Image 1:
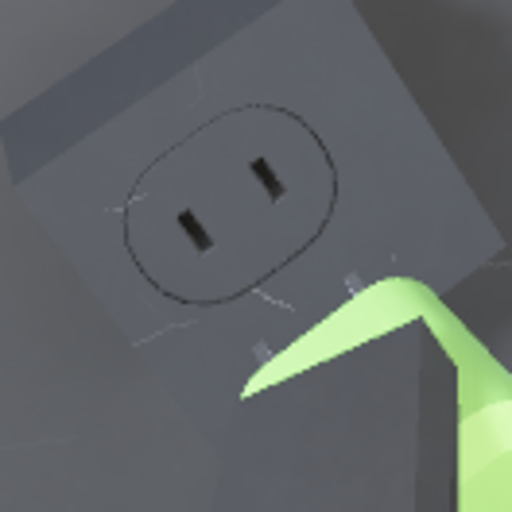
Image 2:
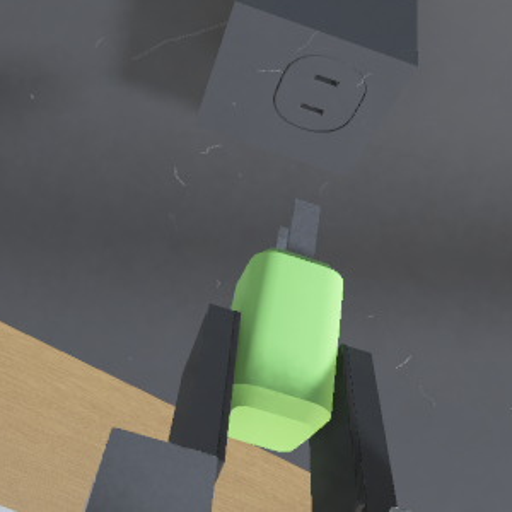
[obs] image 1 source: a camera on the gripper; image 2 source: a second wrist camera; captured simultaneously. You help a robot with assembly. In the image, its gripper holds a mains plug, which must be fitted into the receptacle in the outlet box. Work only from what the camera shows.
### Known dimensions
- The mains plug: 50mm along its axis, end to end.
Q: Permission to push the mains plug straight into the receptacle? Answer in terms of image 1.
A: Yes. It's lined up and straight, so guide it straight in.
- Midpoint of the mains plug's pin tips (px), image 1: (316, 328)
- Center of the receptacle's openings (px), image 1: (232, 205)
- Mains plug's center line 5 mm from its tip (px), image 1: (328, 346)
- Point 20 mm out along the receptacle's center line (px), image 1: (266, 253)
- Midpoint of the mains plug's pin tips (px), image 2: (299, 216)
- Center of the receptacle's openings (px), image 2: (318, 95)
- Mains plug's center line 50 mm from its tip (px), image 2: (264, 427)
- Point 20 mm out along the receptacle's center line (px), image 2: (310, 144)
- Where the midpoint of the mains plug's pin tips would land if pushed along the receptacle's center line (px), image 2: (318, 95)
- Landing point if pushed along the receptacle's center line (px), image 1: (231, 205)
